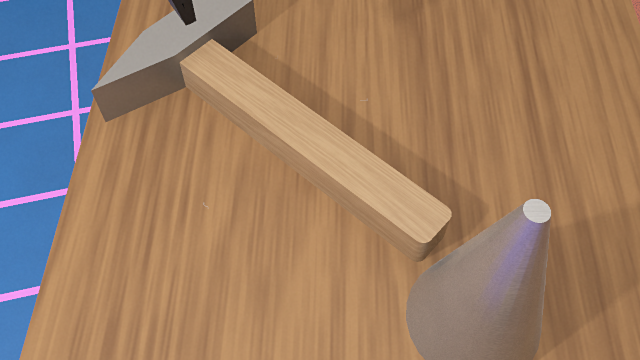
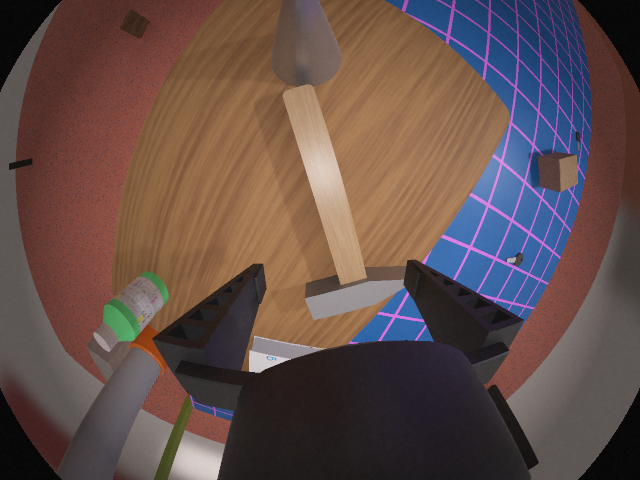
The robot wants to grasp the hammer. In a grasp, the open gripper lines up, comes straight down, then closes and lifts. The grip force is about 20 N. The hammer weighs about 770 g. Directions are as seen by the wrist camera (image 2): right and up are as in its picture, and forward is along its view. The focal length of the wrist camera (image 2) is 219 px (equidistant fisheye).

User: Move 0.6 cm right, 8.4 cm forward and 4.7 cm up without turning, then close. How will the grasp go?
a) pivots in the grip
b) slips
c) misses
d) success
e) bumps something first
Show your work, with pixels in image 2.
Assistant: Open fingertips: (293, 212) and (378, 211)
Their height above the table: 1.2 cm
Way in: clear.
The fingers overlap it by 1.2 cm from their tips.
Width at the pads: 3.2 cm
Once gripped, the pads press on it about 15° from head-on.
Weight: about 770 g
Center of mass: (350, 282), 7.7 cm horizontally from the middle of where it's gripped
That's more twist than the pads can resist.
Answer: a
